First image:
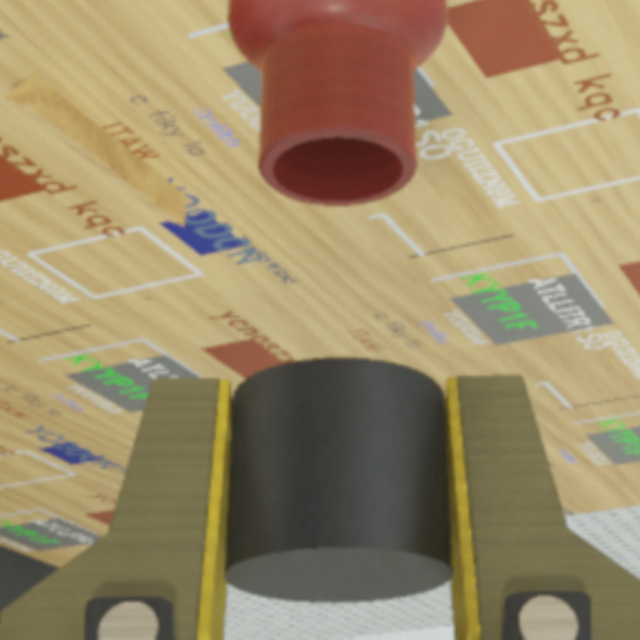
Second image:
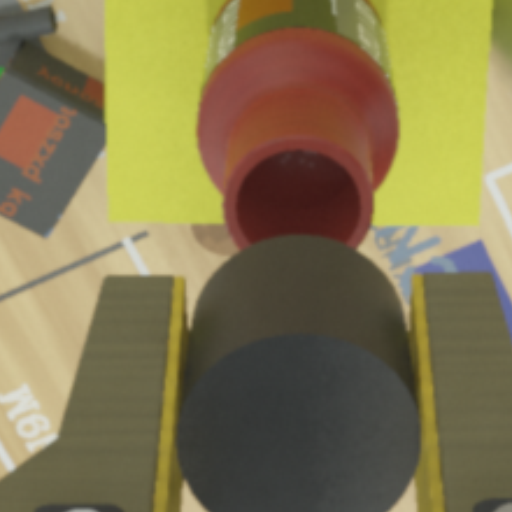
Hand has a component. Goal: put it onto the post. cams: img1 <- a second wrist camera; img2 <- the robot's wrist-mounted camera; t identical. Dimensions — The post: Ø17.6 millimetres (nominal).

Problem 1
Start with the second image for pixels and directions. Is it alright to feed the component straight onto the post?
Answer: Yes. It's lined up and straight, so push it straight on.
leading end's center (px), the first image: (338, 395)
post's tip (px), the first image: (337, 170)
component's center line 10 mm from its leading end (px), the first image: (338, 499)
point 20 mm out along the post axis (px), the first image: (338, 344)
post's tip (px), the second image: (298, 207)
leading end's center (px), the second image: (298, 331)
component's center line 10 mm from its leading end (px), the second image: (298, 393)
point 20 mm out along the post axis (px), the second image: (298, 302)
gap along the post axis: 25.2 mm
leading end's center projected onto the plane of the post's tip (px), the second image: (298, 207)
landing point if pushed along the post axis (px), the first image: (337, 170)

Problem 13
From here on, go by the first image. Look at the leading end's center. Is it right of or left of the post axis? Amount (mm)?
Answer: 0.0 mm
